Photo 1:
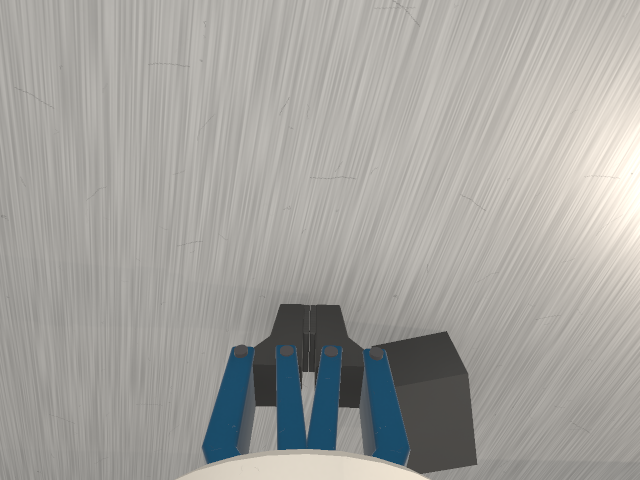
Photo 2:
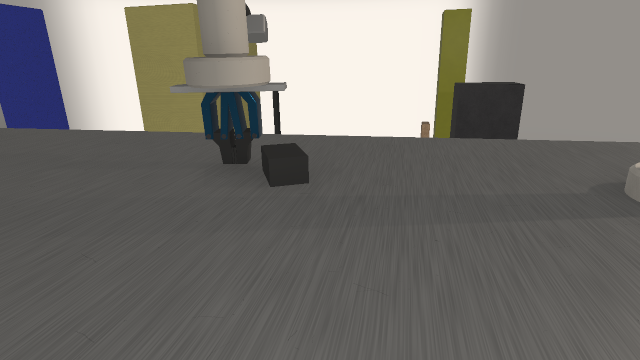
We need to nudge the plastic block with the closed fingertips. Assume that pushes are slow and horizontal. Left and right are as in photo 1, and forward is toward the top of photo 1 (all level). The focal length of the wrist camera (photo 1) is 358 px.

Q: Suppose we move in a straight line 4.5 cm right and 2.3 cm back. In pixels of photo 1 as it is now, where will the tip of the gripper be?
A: [411, 364]

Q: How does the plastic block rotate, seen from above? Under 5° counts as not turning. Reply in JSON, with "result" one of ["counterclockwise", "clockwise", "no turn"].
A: {"result": "clockwise"}

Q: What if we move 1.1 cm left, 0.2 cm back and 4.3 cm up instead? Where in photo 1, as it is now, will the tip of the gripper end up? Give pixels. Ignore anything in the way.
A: [273, 417]

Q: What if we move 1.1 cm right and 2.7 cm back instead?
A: [334, 371]
